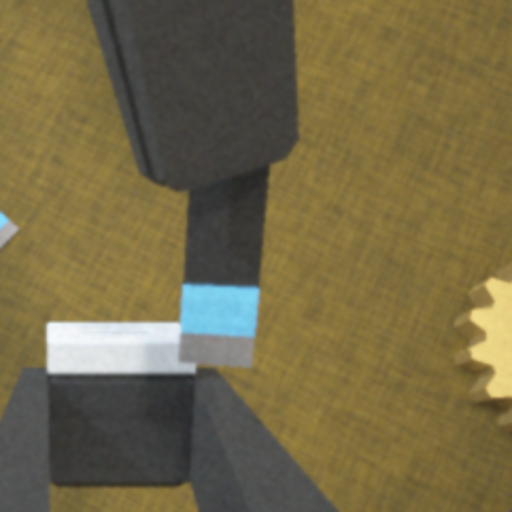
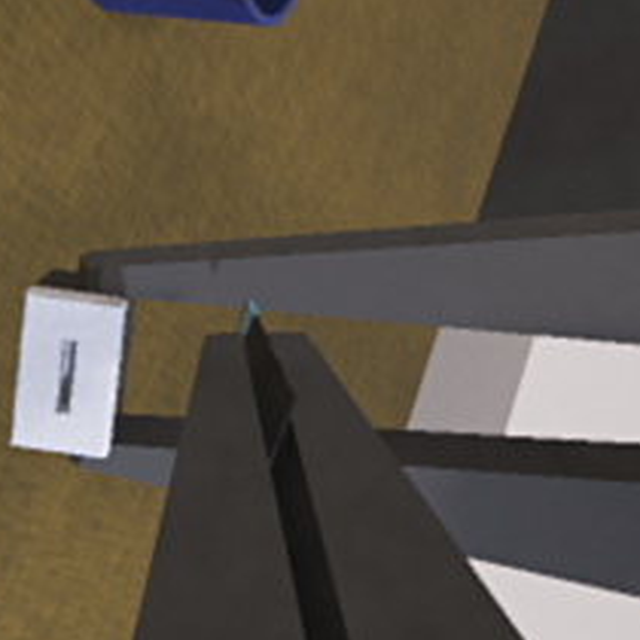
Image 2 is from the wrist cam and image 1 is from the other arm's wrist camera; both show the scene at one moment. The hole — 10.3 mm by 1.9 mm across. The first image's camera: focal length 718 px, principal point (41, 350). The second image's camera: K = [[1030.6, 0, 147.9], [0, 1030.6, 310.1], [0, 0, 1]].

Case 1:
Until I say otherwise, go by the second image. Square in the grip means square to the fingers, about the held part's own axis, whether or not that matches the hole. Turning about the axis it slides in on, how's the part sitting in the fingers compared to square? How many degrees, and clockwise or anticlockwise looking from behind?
21 degrees clockwise
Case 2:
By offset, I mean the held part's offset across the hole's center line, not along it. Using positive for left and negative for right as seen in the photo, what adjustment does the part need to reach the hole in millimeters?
+23.3 mm
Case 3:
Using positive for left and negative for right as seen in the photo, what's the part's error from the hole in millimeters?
-23.3 mm
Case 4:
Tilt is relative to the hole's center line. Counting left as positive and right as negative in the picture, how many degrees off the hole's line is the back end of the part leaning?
-4°
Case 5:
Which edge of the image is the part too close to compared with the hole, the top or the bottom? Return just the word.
top
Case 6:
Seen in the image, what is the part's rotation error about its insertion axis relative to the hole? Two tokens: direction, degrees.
clockwise 13
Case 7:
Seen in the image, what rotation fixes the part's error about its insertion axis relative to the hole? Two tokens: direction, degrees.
anticlockwise 13
